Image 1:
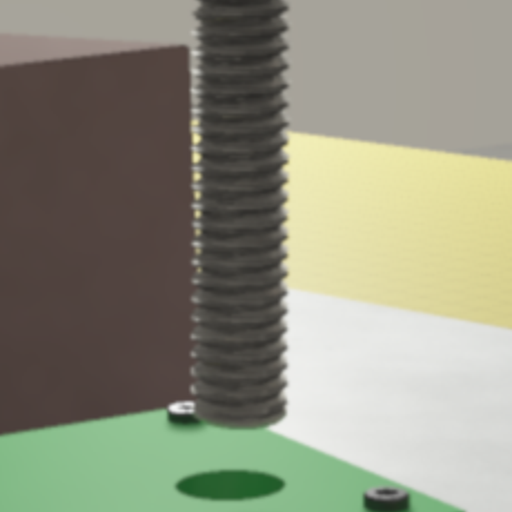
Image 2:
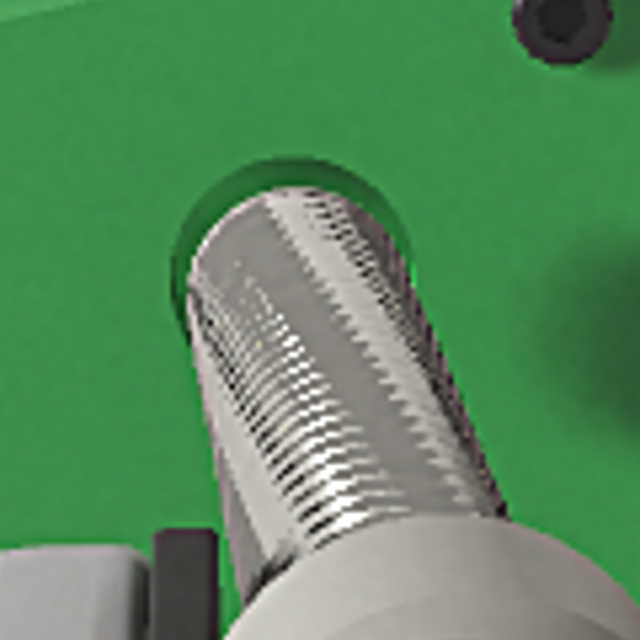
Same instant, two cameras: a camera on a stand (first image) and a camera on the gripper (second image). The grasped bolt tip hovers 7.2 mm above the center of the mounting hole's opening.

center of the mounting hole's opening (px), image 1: (230, 485)
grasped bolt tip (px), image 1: (239, 415)
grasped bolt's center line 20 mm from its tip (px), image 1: (240, 224)
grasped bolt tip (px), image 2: (295, 294)
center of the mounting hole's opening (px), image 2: (292, 279)
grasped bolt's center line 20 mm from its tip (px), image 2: (334, 420)
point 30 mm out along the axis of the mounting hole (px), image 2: (286, 482)
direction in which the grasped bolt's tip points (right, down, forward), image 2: [-0.08, 0.00, 1.00]
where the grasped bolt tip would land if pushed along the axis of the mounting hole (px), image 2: (296, 252)
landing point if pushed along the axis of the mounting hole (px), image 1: (242, 484)
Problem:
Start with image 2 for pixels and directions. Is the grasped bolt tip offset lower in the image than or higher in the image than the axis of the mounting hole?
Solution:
higher
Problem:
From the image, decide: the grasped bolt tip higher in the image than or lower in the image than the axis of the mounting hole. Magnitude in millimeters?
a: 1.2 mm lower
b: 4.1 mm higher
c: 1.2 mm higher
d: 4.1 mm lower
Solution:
c
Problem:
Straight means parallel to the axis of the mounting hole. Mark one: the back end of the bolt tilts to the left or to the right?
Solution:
right
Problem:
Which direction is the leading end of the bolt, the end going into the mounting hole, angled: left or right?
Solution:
left
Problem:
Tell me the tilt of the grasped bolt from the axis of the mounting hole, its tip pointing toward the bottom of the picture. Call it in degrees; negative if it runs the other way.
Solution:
1
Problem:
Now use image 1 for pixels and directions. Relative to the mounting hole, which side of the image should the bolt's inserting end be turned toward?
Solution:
Right
